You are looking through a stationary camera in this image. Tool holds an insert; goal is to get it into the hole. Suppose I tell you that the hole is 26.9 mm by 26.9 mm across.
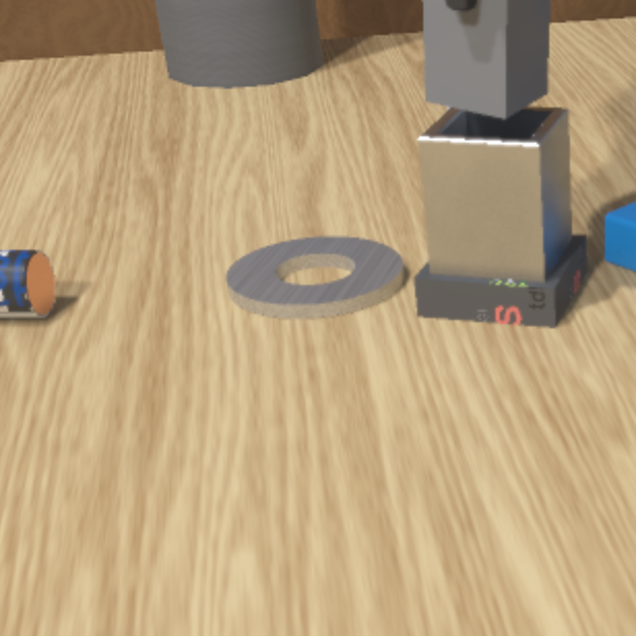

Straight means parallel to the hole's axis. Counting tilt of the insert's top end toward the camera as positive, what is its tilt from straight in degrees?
3°
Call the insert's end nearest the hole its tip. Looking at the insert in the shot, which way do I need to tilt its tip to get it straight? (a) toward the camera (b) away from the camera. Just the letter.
a
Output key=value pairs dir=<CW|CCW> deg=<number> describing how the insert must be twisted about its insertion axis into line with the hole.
dir=CCW deg=13
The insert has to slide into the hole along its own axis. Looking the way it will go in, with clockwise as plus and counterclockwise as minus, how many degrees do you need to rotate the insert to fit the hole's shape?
-13°
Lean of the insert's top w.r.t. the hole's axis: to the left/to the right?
right
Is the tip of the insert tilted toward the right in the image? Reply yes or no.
no
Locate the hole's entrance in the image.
(495, 122)
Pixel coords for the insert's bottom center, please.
(487, 97)
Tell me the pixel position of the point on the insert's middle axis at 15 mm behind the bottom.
(487, 46)
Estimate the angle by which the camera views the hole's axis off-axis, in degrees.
73
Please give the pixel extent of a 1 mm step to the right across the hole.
3.4
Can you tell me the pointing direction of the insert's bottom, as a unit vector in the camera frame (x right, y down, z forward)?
[-0.06, 0.82, 0.57]
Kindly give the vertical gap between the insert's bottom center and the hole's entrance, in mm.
7.2
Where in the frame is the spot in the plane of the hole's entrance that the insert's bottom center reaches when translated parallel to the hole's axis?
(488, 121)
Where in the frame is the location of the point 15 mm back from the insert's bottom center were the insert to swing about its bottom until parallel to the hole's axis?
(484, 45)
